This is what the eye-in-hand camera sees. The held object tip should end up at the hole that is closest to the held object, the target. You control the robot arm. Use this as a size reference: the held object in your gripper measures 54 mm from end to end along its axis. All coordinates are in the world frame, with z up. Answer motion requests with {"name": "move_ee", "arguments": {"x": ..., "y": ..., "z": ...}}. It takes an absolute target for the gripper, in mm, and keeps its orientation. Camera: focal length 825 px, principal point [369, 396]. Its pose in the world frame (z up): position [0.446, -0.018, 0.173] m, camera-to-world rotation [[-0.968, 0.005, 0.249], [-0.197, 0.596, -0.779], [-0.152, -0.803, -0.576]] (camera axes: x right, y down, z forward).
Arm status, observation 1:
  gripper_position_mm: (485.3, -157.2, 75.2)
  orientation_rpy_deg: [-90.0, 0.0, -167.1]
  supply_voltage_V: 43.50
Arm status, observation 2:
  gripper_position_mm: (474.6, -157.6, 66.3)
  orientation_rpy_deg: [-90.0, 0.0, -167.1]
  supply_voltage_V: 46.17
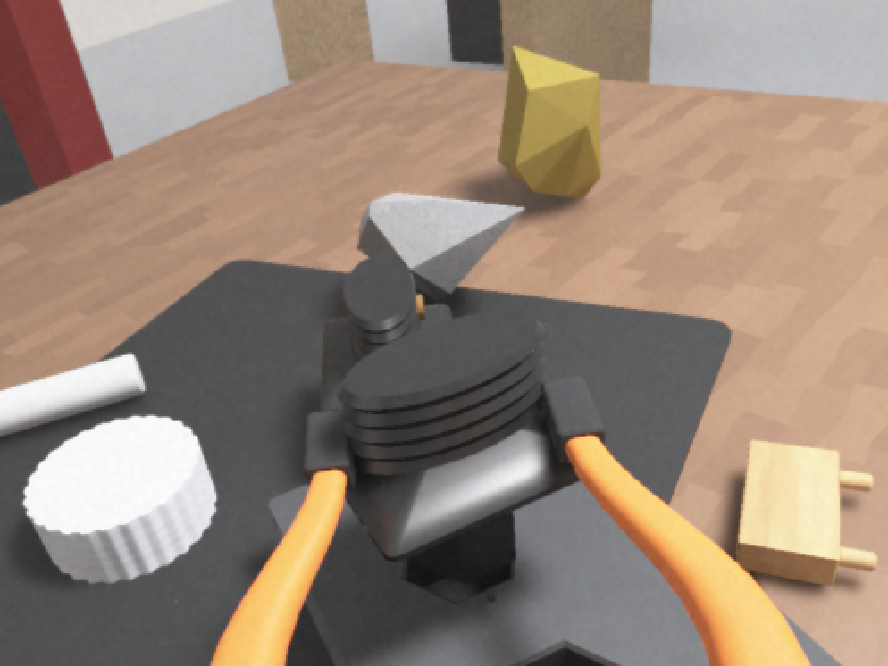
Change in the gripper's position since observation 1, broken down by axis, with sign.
(-10.7, -0.4, -8.9)

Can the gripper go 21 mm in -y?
{"name": "move_ee", "arguments": {"x": 474.6, "y": -178.6, "z": 66.3}}

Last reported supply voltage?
46.17 V

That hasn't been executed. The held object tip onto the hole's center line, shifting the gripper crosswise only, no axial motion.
{"name": "move_ee", "arguments": {"x": 477.1, "y": -159.4, "z": 66.3}}
